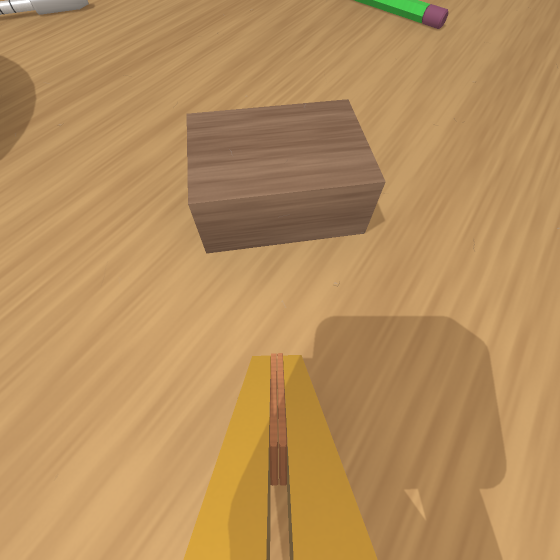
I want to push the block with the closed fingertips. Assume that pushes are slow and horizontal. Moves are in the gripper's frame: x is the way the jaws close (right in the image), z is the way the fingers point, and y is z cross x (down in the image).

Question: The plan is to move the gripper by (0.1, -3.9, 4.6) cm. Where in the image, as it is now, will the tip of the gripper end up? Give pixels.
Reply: (277, 205)

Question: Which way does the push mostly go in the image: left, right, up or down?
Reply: up

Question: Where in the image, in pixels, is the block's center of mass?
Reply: (278, 175)

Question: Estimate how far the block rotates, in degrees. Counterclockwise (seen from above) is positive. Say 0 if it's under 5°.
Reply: 0

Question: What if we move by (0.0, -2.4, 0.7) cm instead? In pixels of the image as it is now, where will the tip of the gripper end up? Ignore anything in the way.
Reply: (275, 280)
